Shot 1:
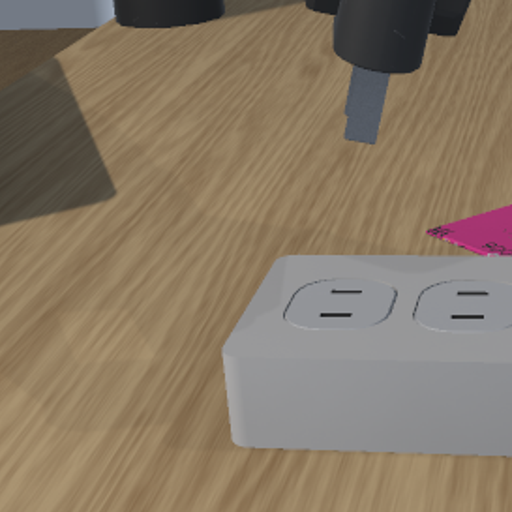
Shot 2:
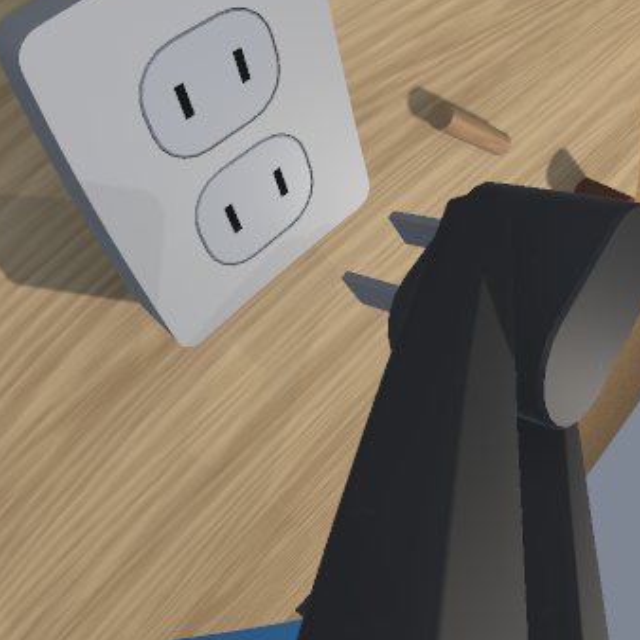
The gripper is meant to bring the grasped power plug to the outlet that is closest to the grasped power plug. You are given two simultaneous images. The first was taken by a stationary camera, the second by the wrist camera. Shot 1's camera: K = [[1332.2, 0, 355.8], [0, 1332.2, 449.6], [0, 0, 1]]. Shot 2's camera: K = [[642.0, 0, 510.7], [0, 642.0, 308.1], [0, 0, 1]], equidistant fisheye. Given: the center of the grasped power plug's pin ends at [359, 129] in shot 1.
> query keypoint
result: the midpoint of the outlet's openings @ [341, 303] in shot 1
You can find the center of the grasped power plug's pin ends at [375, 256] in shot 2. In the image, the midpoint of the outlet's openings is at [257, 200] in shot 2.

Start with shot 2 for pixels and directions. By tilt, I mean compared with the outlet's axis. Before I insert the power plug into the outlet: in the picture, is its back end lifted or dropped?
Lifted
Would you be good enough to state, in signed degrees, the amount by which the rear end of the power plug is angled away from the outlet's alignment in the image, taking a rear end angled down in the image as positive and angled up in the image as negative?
-11°
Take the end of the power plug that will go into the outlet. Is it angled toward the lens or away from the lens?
Away from the lens
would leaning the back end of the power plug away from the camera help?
yes
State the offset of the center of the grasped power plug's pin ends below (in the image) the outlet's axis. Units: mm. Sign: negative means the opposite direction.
-2.0
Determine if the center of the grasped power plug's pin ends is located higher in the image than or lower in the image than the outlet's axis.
higher
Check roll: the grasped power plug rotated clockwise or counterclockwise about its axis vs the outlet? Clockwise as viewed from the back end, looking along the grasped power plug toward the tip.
counterclockwise
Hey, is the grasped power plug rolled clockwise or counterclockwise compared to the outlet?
counterclockwise
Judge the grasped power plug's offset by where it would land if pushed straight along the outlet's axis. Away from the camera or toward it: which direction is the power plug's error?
Toward the camera.
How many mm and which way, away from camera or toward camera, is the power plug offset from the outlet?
5.5 mm toward the camera.
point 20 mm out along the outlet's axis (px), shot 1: [335, 213]
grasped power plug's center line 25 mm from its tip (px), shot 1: [384, 5]
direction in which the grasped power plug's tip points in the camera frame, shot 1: [-0.19, 0.80, 0.56]
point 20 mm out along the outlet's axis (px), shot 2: [319, 237]
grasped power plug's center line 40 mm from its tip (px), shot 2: [599, 311]
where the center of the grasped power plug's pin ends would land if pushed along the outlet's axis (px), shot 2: [244, 180]
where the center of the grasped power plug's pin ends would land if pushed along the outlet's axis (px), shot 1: [368, 301]
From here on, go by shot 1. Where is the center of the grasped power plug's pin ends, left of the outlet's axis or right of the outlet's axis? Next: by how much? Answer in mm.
right, 5.9 mm
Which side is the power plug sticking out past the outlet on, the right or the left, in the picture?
right
